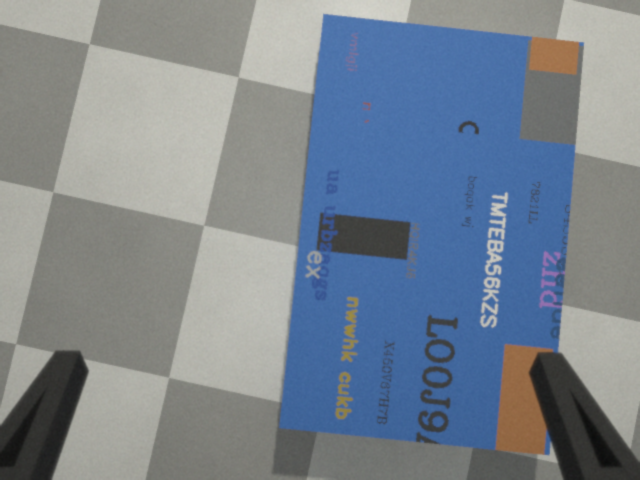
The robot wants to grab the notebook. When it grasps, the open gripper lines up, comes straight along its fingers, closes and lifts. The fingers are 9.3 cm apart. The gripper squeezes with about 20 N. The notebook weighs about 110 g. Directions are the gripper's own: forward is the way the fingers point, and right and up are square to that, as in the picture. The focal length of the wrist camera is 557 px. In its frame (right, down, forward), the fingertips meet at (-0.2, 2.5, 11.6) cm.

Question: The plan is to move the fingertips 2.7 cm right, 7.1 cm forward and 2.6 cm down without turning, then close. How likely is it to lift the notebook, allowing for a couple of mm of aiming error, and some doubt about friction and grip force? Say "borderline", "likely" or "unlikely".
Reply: unlikely
